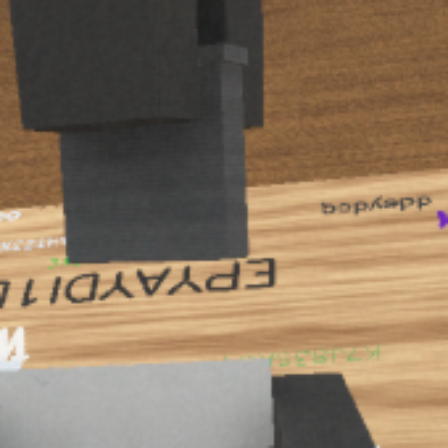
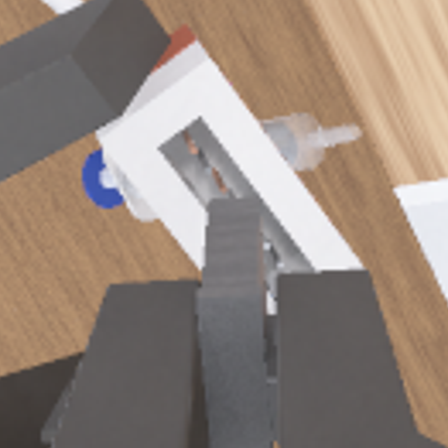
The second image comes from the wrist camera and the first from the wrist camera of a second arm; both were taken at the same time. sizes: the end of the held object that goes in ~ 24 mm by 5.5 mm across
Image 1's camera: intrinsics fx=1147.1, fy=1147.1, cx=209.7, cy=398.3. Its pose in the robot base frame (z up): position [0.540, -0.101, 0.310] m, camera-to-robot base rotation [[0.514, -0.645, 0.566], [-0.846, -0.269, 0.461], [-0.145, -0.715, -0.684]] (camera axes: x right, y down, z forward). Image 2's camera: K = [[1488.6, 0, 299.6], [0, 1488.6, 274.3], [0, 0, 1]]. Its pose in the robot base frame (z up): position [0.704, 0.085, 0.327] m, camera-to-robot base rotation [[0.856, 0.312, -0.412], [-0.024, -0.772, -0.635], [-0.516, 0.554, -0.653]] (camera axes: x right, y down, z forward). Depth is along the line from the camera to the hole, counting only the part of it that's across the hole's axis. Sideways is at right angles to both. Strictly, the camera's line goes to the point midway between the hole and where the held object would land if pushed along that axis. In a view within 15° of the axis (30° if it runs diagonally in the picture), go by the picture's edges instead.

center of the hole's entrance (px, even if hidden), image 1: (135, 369)
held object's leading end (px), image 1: (155, 260)
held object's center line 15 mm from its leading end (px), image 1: (149, 141)
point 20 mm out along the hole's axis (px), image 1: (128, 218)
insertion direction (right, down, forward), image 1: [0.05, 1.00, -0.05]
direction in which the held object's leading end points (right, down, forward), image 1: [0.04, 0.99, 0.16]
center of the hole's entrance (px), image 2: (240, 212)
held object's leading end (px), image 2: (241, 295)
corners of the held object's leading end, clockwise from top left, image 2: (208, 198), (259, 195), (273, 387), (225, 390)
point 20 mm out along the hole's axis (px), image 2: (268, 267)
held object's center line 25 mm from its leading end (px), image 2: (238, 413)
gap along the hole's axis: 13.4 mm
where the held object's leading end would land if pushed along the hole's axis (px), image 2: (224, 257)
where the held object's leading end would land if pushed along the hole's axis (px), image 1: (160, 365)

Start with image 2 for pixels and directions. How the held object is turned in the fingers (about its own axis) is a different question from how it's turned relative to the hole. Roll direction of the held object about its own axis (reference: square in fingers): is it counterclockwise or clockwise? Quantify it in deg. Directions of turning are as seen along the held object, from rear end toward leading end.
0°

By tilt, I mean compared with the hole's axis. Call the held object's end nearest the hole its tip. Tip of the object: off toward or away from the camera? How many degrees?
Toward, 2°

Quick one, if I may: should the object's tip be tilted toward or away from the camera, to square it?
Away

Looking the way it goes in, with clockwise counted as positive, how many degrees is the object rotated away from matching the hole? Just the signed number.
+31

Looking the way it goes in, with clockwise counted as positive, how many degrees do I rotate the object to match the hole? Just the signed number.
-31

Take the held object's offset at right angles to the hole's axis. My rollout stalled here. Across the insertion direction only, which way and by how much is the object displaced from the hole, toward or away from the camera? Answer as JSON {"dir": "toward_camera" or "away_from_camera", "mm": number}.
{"dir": "away_from_camera", "mm": 4.3}

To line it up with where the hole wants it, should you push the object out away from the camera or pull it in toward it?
Pull in

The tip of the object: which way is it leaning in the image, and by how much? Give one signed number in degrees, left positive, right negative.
-11°

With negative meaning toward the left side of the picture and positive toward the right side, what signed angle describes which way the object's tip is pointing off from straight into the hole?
+11°

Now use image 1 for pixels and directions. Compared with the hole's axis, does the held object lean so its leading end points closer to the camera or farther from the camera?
farther

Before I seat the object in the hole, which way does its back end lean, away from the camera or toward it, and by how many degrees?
Toward the camera, by 12 degrees.
